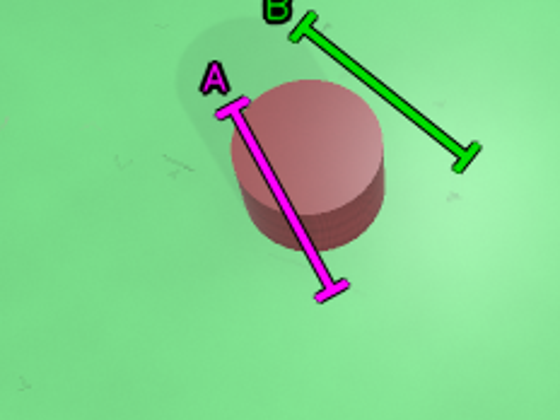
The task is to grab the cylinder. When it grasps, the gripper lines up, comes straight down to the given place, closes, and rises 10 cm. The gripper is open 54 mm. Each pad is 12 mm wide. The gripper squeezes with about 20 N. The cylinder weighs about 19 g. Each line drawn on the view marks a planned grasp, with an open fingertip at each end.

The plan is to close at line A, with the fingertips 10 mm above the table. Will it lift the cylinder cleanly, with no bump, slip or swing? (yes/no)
yes
